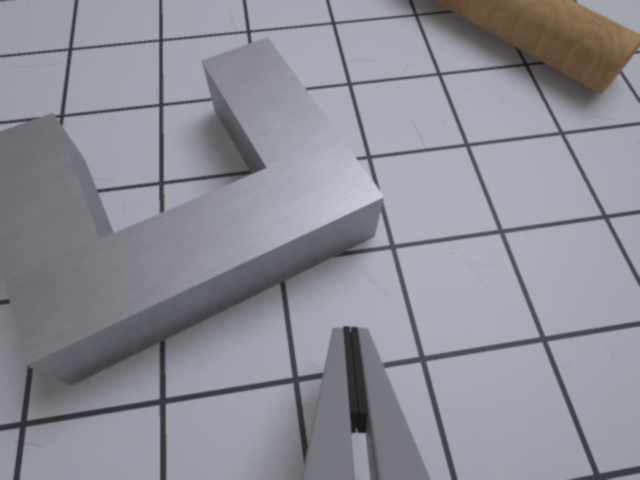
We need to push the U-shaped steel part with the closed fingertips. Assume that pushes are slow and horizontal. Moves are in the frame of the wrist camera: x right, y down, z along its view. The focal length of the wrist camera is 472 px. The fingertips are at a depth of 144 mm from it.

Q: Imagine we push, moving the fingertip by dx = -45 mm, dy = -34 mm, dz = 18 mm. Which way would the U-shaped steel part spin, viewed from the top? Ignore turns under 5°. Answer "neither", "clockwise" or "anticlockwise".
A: neither

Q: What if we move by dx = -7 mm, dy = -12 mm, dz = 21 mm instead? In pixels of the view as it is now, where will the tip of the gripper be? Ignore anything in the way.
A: (324, 289)

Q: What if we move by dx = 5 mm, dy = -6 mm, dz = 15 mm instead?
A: (360, 307)

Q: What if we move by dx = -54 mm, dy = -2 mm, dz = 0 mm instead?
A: (171, 327)

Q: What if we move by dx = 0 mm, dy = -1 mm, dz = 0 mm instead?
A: (349, 332)

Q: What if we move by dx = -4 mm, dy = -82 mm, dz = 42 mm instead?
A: (332, 106)

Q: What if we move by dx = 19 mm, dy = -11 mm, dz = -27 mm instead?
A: (434, 315)
